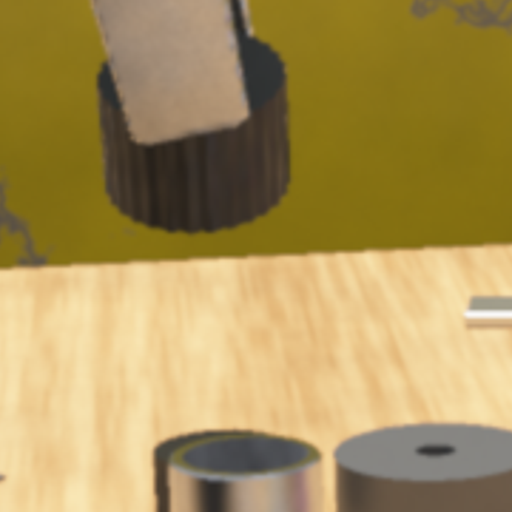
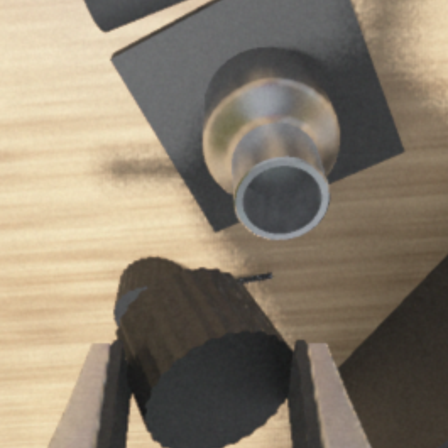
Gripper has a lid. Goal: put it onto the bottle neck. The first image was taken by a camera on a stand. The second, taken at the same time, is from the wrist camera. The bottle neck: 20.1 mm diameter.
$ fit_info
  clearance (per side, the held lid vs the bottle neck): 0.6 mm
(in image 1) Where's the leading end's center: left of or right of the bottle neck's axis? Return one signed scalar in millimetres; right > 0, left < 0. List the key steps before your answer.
Leading end at (198, 181), bottle neck at (245, 454)
Gap along the axis ≈ 32.5 mm
Pushed straight on, it lands at (208, 415)
Its miss has a component of 35.1 px left
Scale that way ≈ 7.49 px/mm
Offset = 35.1 / 7.49 = 4.7 mm
Answer: -4.7
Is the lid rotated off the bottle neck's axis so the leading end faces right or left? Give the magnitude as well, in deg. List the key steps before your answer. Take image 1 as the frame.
Leading end at (198, 181)
10 mm back along its center line: (194, 117)
If it were straight, that would be at (194, 106)
The difference has a component of 0.8 px left
At about 7.6 px/mm, that's 0.8 / 7.6 = 0.1 mm
Its tail end leans asin(0.1 / 10) = 1° that way, so its leading end points right
Answer: right, 1 degree
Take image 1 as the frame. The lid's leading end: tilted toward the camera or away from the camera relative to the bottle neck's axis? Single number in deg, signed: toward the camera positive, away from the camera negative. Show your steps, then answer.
If it were straight, the lid would be seen about 79° from end-on
It's seen about 57° from end-on
Its tail end leans 79 - 57 = 22° toward the camera, so its leading end points away from the camera
Answer: -22
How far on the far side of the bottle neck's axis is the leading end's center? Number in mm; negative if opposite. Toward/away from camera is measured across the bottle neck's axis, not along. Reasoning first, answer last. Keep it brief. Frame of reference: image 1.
Image 1: leading end at (198, 181), bottle neck at (245, 454)
Image 2: leading end at (185, 327), bottle neck at (282, 201)
Let g be the gap along the axis, d the offset away from image 1's camera, and s the offset to the right in image 1
s ≈ -4.7 mm
In image 1 it looks 36.6 mm out along the axis: 0.96 g + 0.28 d = 36.6
In image 2 it looks -20.0 mm across the axis (right is positive): -0.99 d + 0.17 s = -20.0
Solving: g = 32.5 mm, d = 19.4 mm
Answer: 19.4
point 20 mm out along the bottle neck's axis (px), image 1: (239, 305)
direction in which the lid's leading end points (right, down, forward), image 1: [0.04, 0.76, 0.65]
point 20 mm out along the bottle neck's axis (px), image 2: (292, 257)
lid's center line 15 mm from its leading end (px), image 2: (220, 389)
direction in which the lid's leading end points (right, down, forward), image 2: [-0.38, -0.52, 0.77]
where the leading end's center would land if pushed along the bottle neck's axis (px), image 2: (190, 224)
